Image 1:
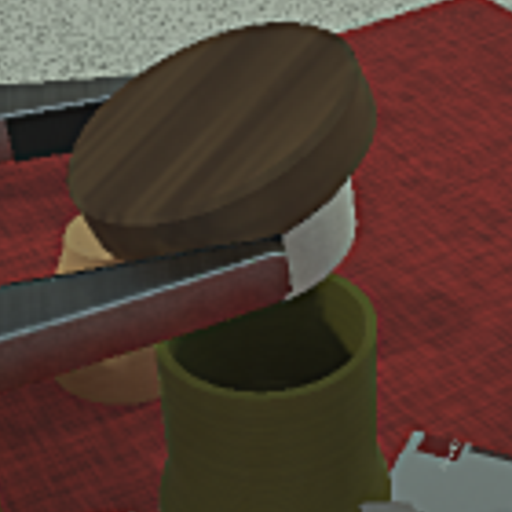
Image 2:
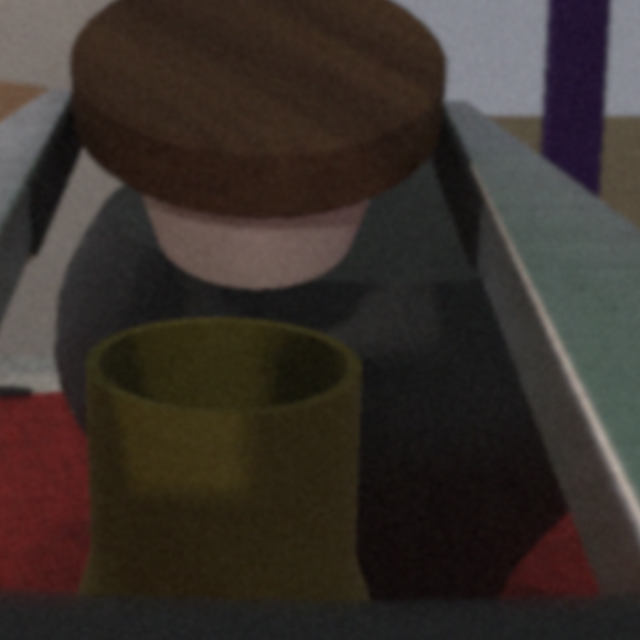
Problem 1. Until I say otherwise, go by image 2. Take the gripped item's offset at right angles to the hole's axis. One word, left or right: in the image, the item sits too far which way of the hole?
right
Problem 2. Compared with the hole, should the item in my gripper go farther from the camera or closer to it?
It should go closer to the camera.
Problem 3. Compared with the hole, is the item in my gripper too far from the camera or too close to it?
It's too far from the camera.
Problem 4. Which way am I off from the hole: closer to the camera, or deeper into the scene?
Deeper into the scene.
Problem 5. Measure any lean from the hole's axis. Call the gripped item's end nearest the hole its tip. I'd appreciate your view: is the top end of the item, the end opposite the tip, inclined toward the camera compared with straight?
Yes
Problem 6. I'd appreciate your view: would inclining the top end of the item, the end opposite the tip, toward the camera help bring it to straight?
No
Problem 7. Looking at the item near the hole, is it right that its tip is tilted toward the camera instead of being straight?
No
